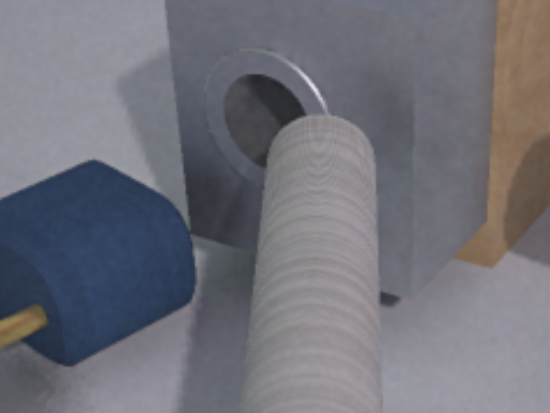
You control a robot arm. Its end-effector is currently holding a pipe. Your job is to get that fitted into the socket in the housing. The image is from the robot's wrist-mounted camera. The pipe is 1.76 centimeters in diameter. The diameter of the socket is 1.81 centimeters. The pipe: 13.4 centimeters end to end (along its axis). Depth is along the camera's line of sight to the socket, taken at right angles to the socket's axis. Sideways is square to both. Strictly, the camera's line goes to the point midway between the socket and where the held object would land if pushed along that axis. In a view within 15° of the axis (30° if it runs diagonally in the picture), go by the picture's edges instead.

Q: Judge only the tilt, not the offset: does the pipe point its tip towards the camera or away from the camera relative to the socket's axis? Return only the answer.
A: away
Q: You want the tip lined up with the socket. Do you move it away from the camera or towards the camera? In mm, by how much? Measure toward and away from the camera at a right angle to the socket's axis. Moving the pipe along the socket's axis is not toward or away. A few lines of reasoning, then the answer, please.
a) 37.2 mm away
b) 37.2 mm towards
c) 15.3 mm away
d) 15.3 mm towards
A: Tip at [321, 165], socket at [266, 123]
Gap along the axis ≈ 12.6 mm
Pushed straight in, it lands at [359, 133]
Its miss has a component of 68.3 px towards the camera
Scale that way ≈ 4.45 px/mm
Offset = 68.3 / 4.45 = 15.3 mm
=> c
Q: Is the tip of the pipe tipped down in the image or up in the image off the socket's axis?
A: up
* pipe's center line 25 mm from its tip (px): [318, 241]
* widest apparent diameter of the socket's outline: 106 px
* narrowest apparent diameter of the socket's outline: 76 px
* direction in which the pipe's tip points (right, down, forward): [0.00, -0.63, 0.78]
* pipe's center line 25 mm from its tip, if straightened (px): [236, 237]
